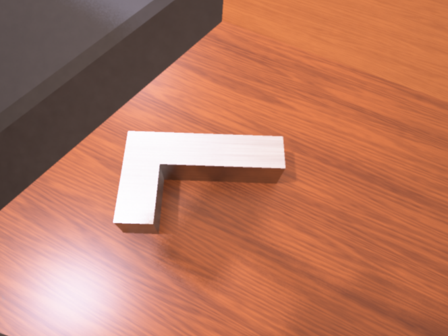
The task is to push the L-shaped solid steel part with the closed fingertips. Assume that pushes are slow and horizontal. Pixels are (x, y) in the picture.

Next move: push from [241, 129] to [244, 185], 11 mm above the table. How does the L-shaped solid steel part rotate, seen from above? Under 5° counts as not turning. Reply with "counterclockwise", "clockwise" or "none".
clockwise
